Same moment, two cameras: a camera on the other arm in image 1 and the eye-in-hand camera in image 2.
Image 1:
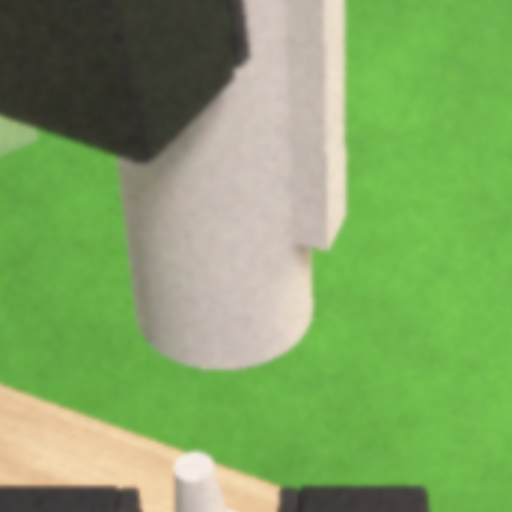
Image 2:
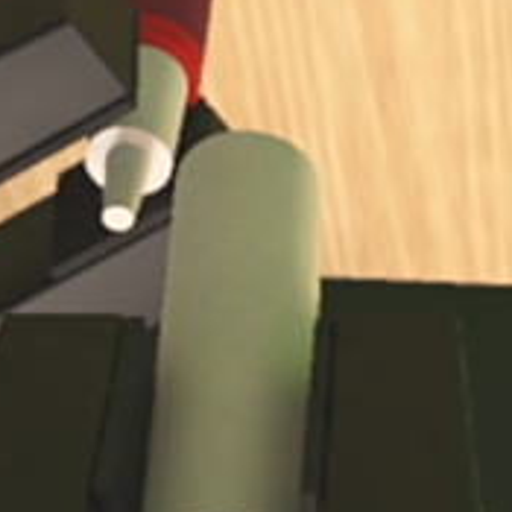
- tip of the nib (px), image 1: [193, 466]
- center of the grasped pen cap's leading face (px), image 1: [224, 312]
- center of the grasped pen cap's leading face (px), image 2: [248, 185]
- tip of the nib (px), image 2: [118, 218]
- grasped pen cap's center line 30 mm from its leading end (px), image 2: [234, 428]
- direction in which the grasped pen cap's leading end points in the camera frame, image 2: [-0.04, -0.73, 0.68]
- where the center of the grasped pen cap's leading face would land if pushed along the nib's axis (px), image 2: [249, 171]
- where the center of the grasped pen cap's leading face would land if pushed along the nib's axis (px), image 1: [226, 333]

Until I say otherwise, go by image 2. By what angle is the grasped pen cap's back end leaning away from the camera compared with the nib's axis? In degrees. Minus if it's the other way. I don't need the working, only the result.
+1

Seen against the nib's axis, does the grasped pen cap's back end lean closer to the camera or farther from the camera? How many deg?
farther, 1°

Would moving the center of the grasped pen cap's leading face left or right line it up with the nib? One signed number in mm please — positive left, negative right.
+11.2

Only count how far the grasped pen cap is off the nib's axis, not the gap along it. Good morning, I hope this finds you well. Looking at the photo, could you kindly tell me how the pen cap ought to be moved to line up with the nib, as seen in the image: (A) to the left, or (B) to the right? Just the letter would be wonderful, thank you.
A

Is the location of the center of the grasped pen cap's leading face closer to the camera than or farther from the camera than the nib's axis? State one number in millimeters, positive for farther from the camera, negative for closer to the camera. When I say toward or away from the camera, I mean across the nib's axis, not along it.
-7.9

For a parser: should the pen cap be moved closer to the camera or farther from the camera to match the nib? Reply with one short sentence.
It should be moved farther from the camera.

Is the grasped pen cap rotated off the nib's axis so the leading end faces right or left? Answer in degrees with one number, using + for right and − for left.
-2

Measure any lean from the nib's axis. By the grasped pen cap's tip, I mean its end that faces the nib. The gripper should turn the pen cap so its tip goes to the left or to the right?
So the tip goes to the right.

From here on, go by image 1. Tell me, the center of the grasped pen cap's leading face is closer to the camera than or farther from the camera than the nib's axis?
farther
